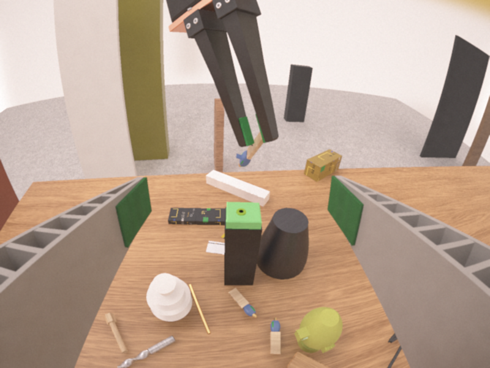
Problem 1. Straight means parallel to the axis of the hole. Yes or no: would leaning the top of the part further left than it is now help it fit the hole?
yes
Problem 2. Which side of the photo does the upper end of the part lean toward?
The right.
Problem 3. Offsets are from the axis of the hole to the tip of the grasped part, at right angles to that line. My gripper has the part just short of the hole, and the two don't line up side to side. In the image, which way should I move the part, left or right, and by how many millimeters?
Right, 3.8 mm
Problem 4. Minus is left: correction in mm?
3.8 mm
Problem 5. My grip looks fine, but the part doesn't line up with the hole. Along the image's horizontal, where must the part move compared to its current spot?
To the right of it.
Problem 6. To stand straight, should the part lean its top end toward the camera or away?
away
